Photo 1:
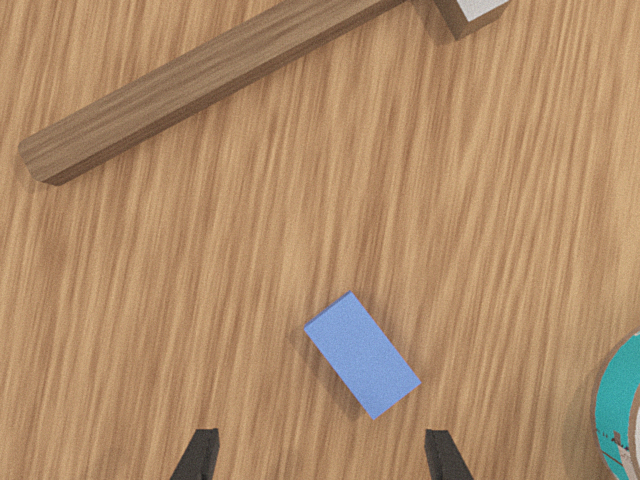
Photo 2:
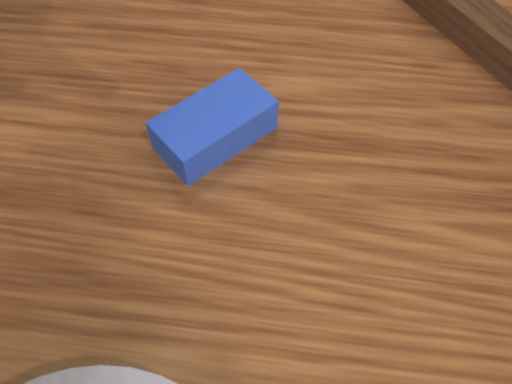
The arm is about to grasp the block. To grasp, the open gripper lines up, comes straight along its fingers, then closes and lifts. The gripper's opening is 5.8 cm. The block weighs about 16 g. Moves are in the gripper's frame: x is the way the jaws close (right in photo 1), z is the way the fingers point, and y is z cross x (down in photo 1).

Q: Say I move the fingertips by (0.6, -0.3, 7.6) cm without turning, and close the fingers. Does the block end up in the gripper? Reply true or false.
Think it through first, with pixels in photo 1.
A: Open fingertips: (266, 297) and (410, 298)
Their height above the table: 1.4 cm
Way in: clear.
The fingers overlap it by 0.3 cm from their tips.
They meet a corner or a slope.
That's too steep for friction to hold.
Answer: false

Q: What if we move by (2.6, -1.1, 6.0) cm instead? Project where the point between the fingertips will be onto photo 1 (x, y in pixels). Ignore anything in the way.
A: (390, 300)

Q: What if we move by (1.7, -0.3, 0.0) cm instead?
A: (381, 428)

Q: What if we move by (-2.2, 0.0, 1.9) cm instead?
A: (250, 392)

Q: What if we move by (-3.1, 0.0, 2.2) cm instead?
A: (223, 387)
